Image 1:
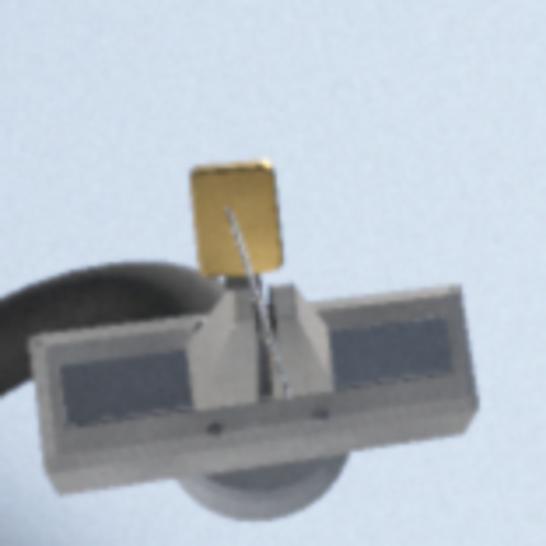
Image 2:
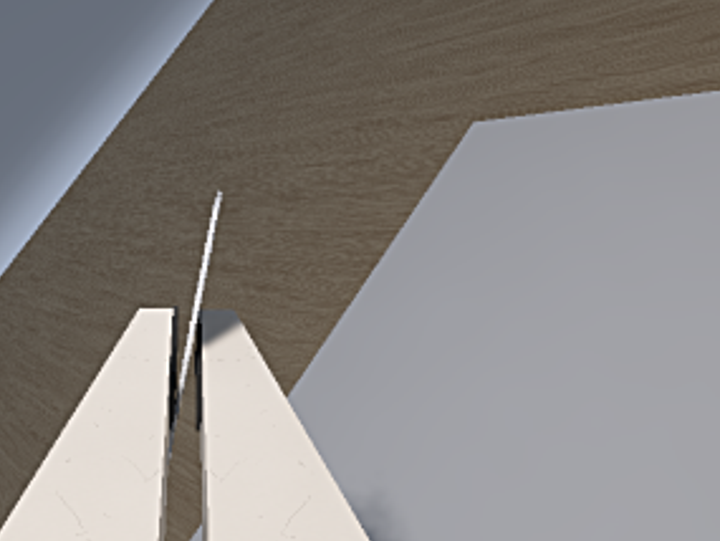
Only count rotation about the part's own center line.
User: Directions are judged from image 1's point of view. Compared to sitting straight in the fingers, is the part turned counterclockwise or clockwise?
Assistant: Counterclockwise
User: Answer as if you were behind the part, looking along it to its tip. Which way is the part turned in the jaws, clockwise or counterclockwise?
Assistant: Clockwise
